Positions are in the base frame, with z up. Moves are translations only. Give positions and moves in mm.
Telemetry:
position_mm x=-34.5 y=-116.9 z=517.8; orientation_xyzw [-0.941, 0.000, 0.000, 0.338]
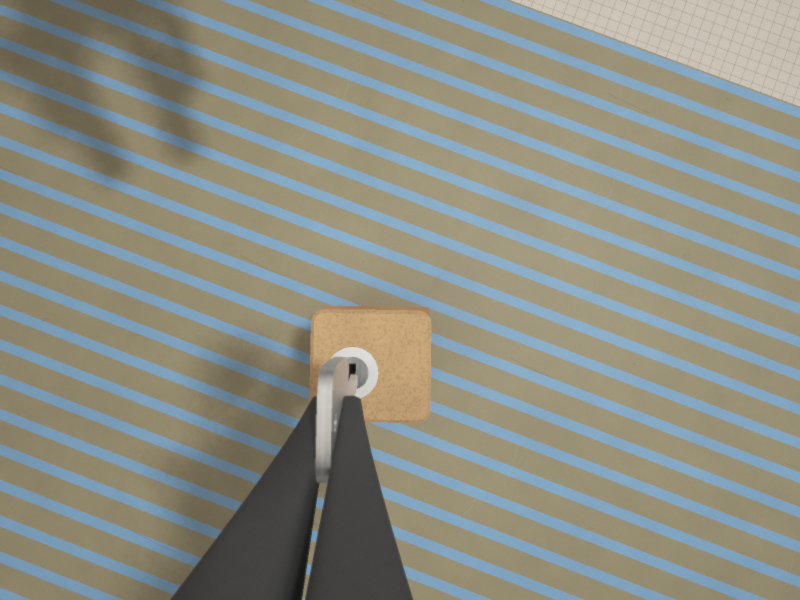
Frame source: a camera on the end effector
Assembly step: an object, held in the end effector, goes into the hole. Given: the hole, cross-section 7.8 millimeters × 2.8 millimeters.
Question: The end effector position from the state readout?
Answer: x=-34.5 y=-116.9 z=517.8
